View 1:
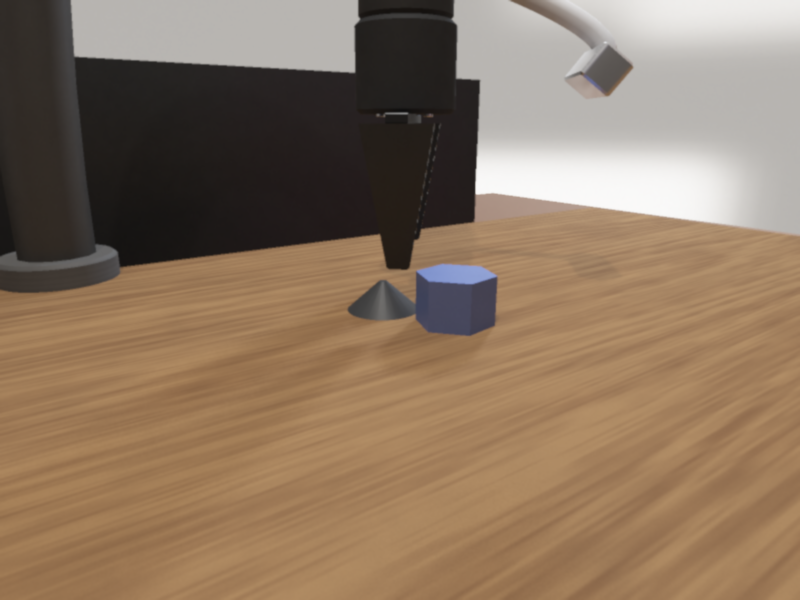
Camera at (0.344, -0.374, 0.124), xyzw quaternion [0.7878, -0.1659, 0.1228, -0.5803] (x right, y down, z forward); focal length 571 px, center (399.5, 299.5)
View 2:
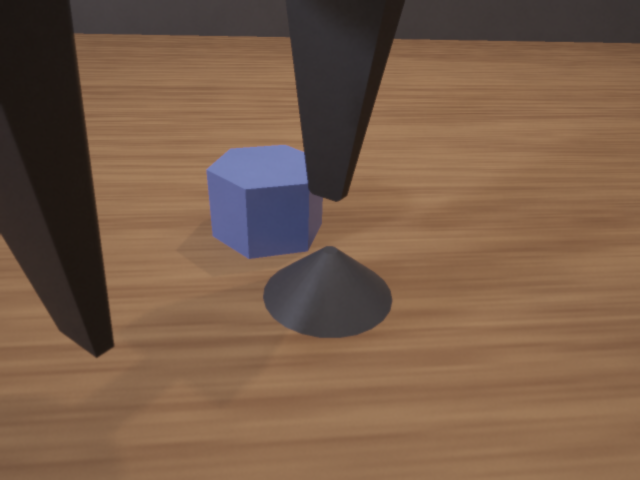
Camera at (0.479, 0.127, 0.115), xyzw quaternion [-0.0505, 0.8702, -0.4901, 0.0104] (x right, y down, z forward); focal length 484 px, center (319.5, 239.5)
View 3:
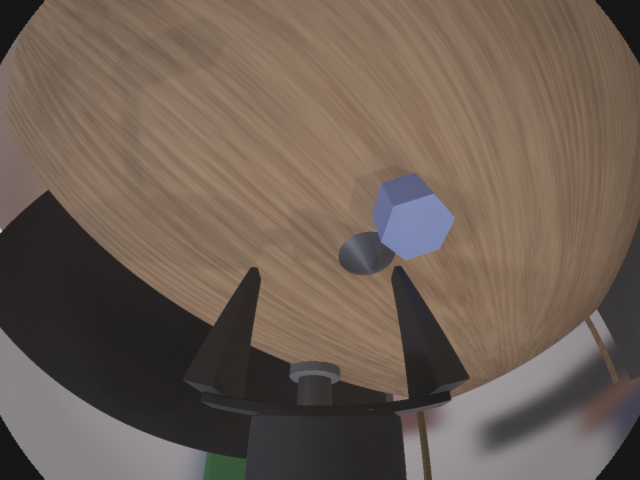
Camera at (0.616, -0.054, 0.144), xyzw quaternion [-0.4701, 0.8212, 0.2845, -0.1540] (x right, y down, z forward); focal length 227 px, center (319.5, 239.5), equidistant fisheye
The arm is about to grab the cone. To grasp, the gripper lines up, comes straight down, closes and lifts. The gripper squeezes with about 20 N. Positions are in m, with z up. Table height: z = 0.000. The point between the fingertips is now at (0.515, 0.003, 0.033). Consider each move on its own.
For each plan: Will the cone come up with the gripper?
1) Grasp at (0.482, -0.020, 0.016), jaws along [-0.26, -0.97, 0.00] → No
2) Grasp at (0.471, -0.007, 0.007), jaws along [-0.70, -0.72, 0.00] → No
